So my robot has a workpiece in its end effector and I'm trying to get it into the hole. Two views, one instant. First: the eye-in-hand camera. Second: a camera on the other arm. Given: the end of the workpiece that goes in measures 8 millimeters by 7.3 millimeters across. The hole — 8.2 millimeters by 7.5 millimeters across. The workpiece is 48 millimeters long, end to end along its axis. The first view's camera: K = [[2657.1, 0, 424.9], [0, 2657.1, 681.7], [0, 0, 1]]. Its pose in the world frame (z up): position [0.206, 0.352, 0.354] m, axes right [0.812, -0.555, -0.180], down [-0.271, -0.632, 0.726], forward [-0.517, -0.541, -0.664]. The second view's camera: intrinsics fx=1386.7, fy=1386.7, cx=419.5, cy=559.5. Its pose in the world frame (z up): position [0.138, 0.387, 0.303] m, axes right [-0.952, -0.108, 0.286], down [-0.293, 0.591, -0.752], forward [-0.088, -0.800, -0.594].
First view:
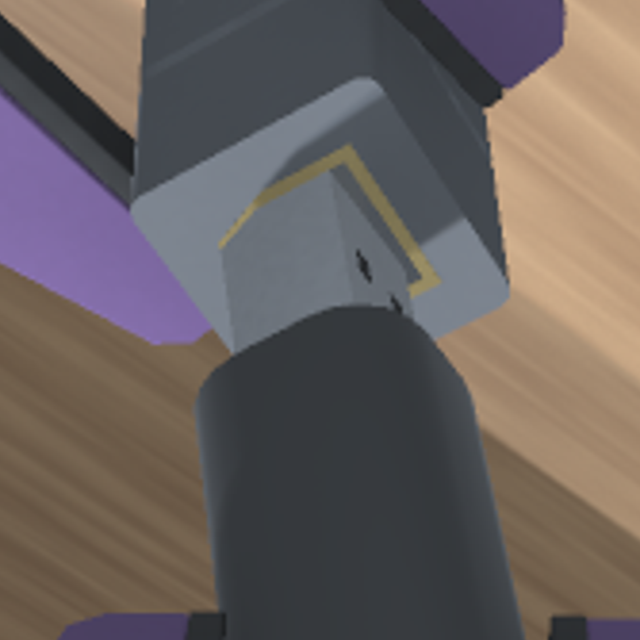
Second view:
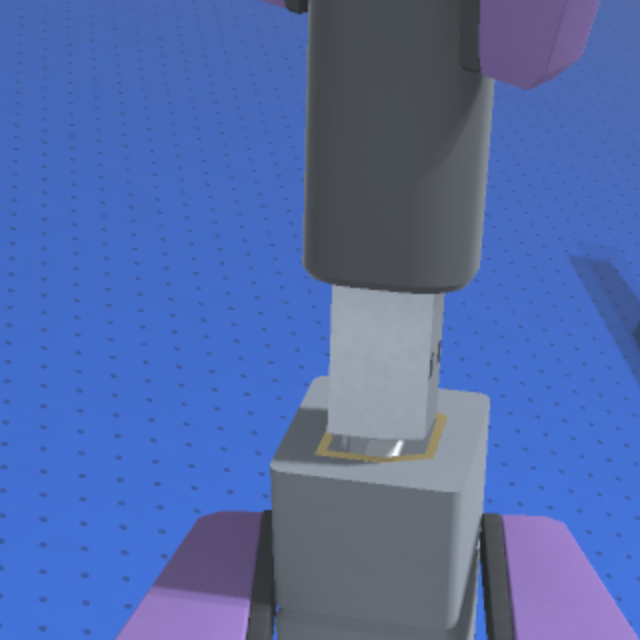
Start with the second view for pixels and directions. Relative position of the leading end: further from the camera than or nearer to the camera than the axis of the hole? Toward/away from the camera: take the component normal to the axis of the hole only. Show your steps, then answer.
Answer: The second view: leading end at [384, 424], hole at [384, 430]
The first view: leading end at [307, 249], hole at [323, 252]
Let g be the gap along the axis, d the offset away from the second view's camera, and s the offset to the right in the second view
s ≈ 0.0 mm
In the second view it looks 0.5 mm out along the axis: 0.87 g + 0.5 d = 0.5
In the first view it looks -0.9 mm across the axis (right is positive): 0.64 d - 0.77 s = -0.9
Solving: g = 1.4 mm, d = -1.4 mm
Final answer: nearer
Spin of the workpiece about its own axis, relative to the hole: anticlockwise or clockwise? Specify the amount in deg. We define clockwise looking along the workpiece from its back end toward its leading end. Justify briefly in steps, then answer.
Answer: Across its leading end, its midline runs from [338, 418] to [430, 429]
Matched to the hole, that would run from [338, 418] to [430, 429]
So it's rolled about 0°
Final answer: 0°
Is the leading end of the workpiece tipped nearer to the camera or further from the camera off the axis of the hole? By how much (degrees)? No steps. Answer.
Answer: 10° nearer
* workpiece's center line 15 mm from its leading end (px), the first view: [340, 446]
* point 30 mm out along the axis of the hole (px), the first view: [337, 602]
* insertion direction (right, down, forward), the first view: [-0.05, -0.64, 0.76]
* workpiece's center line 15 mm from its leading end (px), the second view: [394, 231]
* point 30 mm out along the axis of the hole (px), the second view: [391, 41]
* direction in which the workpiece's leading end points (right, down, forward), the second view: [-0.06, 0.90, 0.43]
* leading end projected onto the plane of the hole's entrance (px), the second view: [384, 439]
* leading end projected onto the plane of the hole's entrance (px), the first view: [306, 235]
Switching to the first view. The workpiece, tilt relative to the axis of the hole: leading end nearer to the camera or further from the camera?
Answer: nearer
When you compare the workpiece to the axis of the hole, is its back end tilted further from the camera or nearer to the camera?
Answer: further
